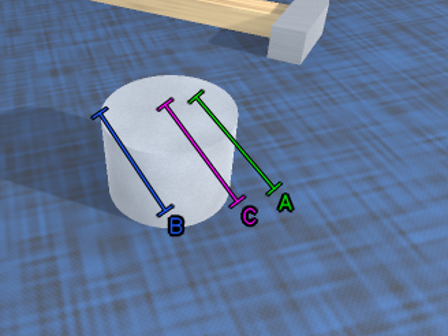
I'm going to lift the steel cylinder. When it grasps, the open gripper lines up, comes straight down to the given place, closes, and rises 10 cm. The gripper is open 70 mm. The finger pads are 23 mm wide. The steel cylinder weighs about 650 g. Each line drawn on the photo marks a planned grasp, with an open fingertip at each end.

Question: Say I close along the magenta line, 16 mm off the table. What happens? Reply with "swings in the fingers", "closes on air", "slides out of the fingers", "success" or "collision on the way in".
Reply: success
